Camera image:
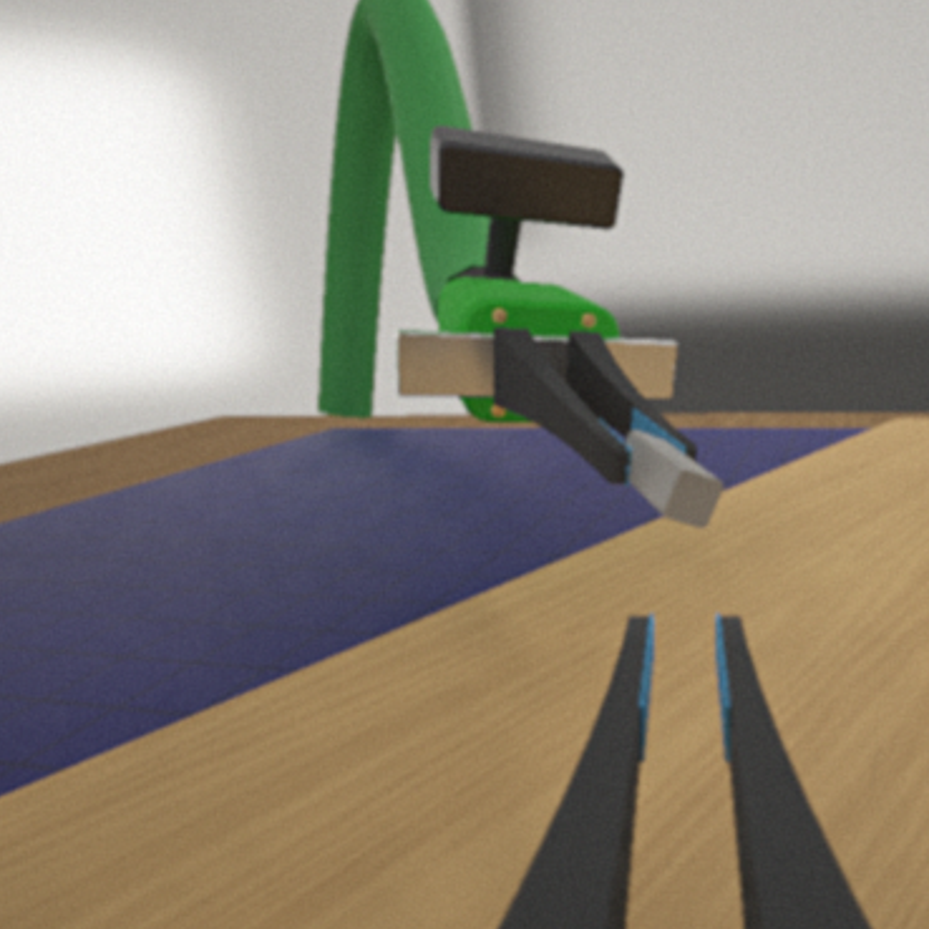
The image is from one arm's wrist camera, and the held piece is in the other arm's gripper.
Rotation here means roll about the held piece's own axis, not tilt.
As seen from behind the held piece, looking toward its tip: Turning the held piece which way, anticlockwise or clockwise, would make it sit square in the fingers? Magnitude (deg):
Clockwise, 18.5°

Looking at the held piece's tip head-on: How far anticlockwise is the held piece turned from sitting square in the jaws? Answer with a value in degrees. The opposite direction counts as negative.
-18.5

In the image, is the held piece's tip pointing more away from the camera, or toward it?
Toward
